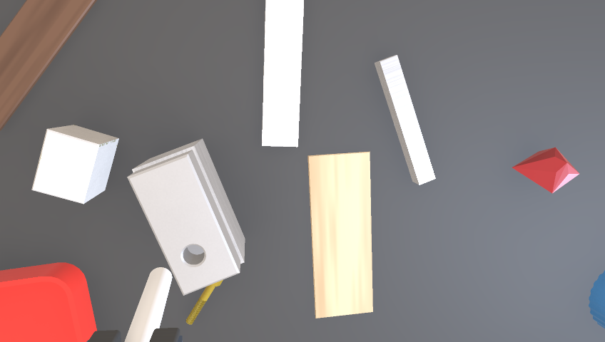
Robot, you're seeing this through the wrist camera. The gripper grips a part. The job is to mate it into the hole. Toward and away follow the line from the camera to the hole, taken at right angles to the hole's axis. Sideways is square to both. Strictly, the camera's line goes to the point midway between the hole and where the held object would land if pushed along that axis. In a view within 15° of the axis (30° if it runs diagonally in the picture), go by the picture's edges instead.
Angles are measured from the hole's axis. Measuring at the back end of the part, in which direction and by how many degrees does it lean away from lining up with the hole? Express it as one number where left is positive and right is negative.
-4°
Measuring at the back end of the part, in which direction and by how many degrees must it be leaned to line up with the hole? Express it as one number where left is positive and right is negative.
+4°
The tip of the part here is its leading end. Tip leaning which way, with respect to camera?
Toward the camera.
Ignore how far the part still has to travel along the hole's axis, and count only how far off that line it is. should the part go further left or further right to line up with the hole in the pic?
further right
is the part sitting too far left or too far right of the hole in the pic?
too far left
